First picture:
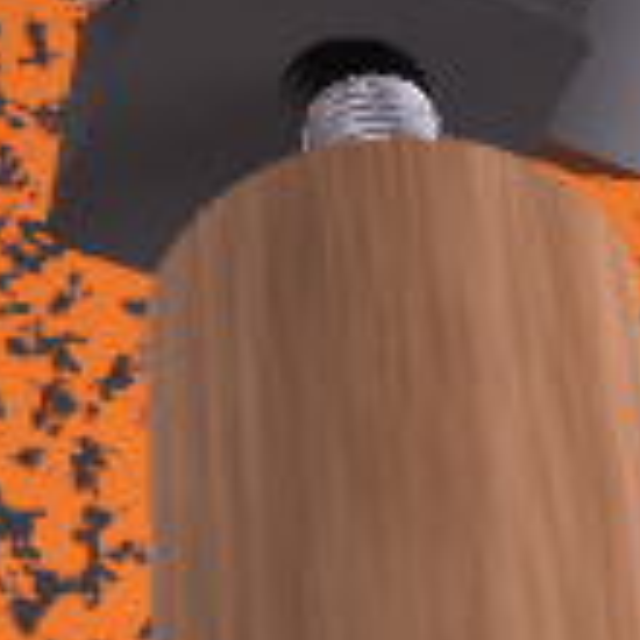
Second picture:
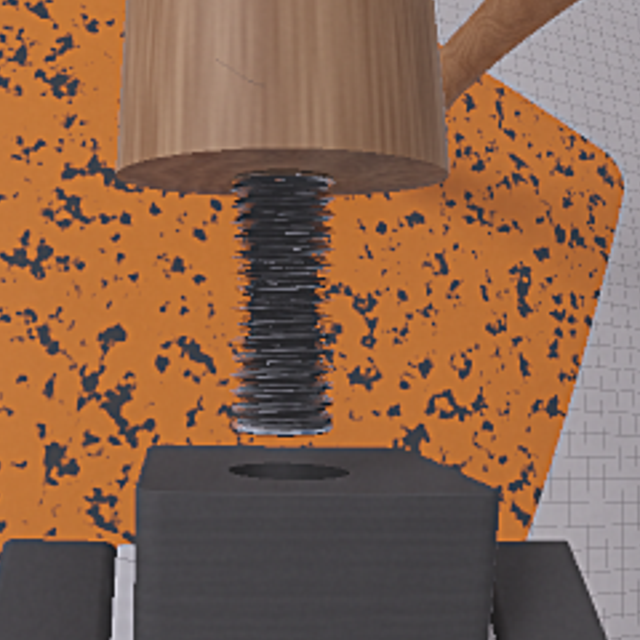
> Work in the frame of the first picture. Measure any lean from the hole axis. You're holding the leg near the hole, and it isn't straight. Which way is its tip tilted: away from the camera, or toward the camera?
away
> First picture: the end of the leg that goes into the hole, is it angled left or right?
left
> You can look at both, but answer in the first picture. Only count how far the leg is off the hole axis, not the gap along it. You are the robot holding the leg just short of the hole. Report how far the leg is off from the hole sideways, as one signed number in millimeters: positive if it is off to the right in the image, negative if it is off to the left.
+1.0 mm
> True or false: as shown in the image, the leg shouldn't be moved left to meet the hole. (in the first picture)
False
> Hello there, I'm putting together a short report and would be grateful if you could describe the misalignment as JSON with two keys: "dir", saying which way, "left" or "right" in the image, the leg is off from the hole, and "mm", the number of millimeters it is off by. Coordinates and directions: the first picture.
{"dir": "right", "mm": 1.0}
